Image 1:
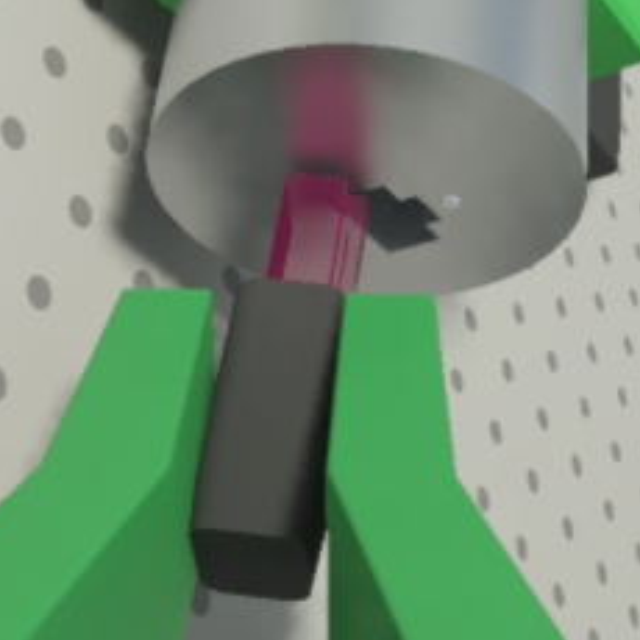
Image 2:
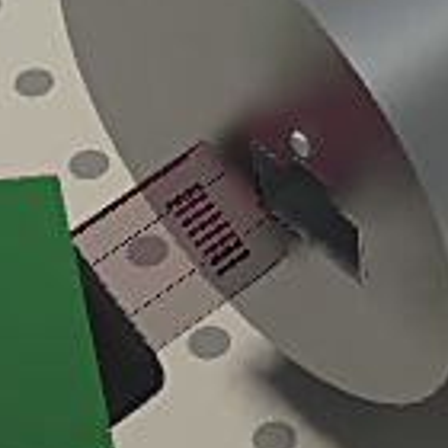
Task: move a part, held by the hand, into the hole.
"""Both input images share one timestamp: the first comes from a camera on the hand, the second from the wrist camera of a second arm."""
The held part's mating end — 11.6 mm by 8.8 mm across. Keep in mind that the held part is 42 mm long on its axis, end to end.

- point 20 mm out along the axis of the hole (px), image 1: (371, 378)
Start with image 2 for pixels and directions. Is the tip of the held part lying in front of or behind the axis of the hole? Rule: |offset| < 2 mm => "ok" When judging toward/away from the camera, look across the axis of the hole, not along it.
behind
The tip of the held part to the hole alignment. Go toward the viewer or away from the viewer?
toward
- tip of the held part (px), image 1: (319, 202)
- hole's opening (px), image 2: (309, 215)
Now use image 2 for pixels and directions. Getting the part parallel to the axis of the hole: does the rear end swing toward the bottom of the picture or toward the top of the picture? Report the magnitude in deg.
0°
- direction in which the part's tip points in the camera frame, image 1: [0.12, -0.76, 0.64]
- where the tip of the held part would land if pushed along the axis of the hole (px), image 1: (320, 194)
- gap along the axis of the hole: 1.2 mm
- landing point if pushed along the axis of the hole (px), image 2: (249, 197)
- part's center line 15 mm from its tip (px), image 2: (95, 306)
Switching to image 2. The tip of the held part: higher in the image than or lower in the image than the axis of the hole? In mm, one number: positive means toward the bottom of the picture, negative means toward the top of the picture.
-4.0
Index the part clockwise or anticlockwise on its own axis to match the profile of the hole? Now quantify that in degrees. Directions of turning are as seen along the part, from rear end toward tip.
anticlockwise, 32°
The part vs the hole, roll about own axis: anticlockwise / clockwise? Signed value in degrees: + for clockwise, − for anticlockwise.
32
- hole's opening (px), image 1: (386, 219)
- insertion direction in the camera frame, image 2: [0.71, -0.54, 0.45]
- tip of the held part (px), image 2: (238, 204)
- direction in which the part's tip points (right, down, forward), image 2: [0.73, -0.55, 0.40]
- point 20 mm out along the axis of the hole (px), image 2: (116, 353)
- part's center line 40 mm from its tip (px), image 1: (254, 549)
